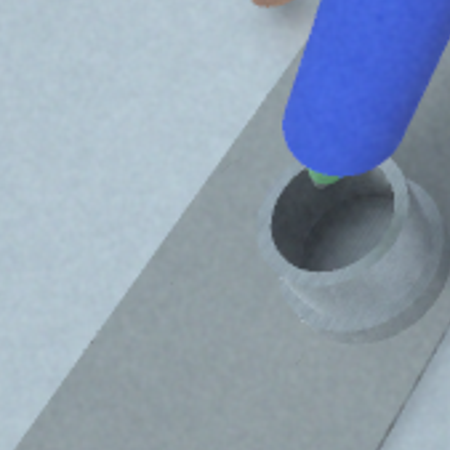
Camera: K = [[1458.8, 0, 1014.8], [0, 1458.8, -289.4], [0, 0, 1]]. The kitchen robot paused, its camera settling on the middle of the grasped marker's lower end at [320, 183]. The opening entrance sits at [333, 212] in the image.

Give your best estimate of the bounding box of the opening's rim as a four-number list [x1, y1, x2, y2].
[270, 155, 394, 272]
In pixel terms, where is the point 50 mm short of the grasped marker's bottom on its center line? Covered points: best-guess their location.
[376, 42]
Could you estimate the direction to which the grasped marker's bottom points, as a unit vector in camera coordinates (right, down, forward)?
[-0.46, 0.59, 0.66]
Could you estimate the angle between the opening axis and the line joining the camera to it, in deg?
22 deg
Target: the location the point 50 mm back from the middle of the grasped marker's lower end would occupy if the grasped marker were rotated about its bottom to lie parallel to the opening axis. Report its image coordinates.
[229, 61]
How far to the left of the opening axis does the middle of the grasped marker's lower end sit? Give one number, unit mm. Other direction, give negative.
0
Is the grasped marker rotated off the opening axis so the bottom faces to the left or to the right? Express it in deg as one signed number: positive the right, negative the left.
-19
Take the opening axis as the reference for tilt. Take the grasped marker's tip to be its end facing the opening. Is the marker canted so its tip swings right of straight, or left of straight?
Left
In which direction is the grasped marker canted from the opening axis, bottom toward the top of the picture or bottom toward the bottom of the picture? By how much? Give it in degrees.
down, 5 deg
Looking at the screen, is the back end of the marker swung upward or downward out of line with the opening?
upward
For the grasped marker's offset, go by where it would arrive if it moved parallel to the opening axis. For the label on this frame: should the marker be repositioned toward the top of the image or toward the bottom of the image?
Bottom
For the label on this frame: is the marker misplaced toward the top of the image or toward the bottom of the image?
Top
